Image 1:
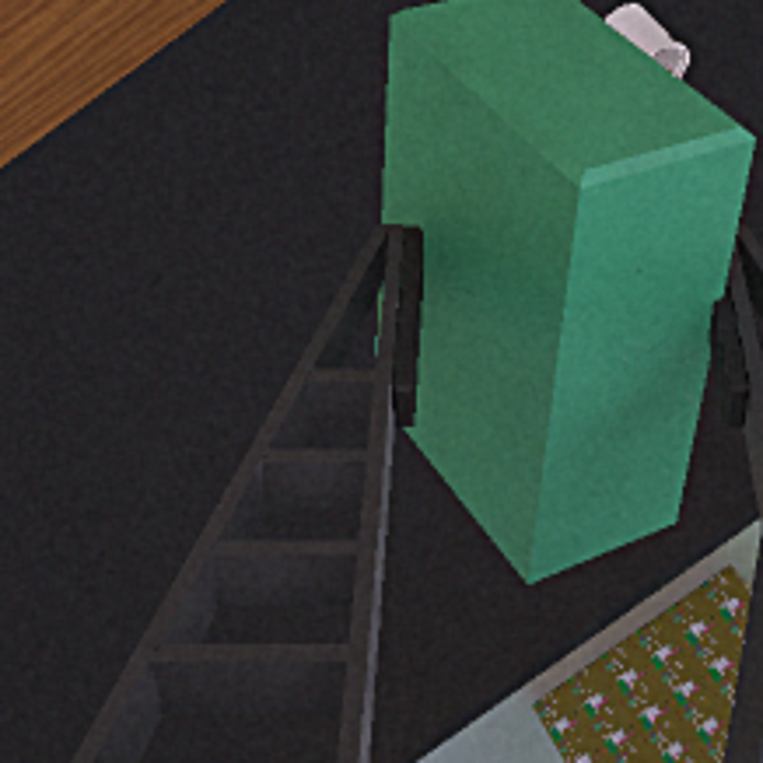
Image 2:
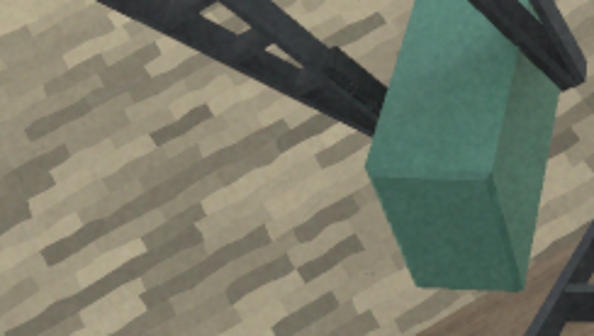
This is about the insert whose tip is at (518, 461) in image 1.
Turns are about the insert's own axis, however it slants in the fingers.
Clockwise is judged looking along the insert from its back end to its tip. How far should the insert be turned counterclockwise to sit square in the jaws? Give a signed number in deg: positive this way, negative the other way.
-32

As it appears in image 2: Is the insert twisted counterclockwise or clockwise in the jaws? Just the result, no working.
clockwise

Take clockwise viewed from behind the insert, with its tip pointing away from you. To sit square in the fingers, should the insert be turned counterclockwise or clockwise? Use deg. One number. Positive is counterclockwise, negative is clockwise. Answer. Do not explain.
-32

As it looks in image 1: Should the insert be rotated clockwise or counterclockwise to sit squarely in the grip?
clockwise
